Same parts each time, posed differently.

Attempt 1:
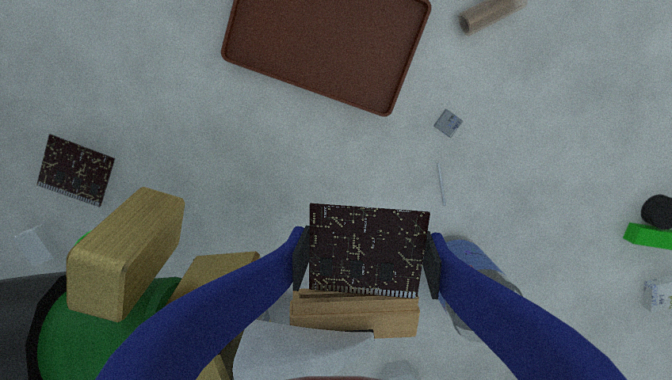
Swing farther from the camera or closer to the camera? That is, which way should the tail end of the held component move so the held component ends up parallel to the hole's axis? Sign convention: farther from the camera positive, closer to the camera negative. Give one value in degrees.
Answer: 0.0

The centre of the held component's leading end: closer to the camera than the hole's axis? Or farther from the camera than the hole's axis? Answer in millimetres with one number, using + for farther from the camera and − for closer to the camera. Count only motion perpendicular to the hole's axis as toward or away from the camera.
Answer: 0.6

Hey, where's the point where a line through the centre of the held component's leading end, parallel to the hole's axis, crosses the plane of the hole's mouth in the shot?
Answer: [362, 293]

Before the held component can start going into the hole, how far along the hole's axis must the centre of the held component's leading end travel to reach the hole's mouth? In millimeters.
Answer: 0.2 mm

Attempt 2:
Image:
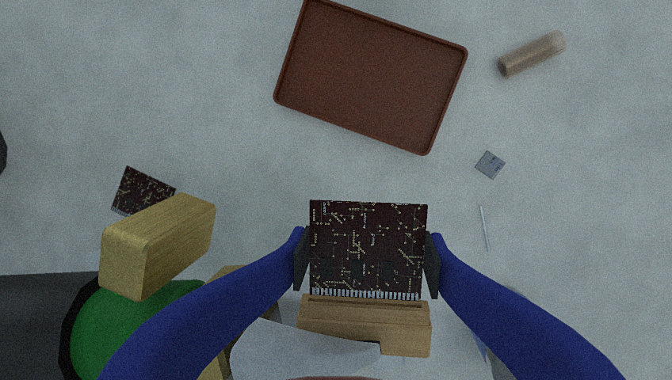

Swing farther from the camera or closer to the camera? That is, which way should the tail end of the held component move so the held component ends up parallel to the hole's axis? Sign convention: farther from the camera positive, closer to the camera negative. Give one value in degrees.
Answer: 0.0

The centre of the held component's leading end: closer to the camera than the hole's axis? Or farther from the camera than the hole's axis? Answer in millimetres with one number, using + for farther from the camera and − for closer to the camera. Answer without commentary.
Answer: 0.0

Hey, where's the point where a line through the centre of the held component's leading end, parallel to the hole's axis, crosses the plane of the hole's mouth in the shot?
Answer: [364, 302]

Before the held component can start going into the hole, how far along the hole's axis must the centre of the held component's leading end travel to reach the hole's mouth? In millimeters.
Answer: 2.6 mm
